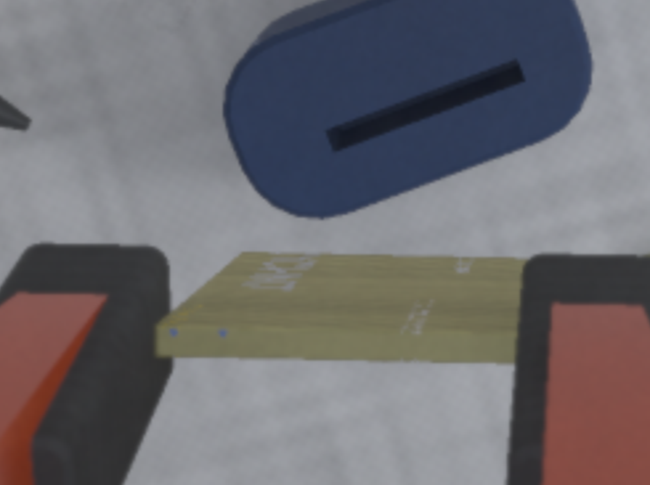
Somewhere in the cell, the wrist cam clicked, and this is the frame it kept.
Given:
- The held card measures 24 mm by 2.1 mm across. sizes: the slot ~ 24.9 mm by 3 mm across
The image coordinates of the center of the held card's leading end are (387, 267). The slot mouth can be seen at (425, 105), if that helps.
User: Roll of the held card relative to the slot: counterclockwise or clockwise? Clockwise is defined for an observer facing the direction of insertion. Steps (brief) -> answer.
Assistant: Across its leading end, its midline runs from (242, 264) to (532, 270)
Matched to the slot, that would run from (252, 317) to (523, 216)
So it's rolled about 22° clockwise
So: clockwise
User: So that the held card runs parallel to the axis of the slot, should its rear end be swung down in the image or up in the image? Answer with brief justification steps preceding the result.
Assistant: Leading end at (387, 267)
30 mm back along its center line: (340, 339)
If it were straight, that would be at (363, 390)
The difference has a component of 50.6 px up in the image
At about 14.22 px/mm, that's 50.6 / 14.22 = 3.6 mm
Its rear end leans asin(3.6 / 30) = 7° that way, so its leading end points down in the image
So: down
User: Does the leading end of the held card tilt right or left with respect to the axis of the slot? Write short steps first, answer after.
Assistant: Leading end at (387, 267)
30 mm back along its center line: (340, 339)
If it were straight, that would be at (363, 390)
The difference has a component of 21.5 px left
At about 14.95 px/mm, that's 21.5 / 14.95 = 1.4 mm
Its rear end leans asin(1.4 / 30) = 3° that way, so its leading end points right
So: right
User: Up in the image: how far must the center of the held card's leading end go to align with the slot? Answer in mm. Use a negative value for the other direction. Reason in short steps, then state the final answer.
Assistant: Leading end at (387, 267), slot at (425, 105)
Gap along the axis ≈ 74.1 mm
Pushed straight in, it lands at (421, 96)
Its miss has a component of 8.9 px up in the image
Scale that way ≈ 8.1 px/mm
Offset = 8.9 / 8.1 = 1.1 mm
So: -1.1
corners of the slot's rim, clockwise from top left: (324, 130), (517, 58), (526, 81), (333, 152)
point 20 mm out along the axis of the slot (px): (418, 140)
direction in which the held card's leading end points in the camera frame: [-0.01, -0.05, 1.00]
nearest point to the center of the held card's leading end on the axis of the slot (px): (392, 279)
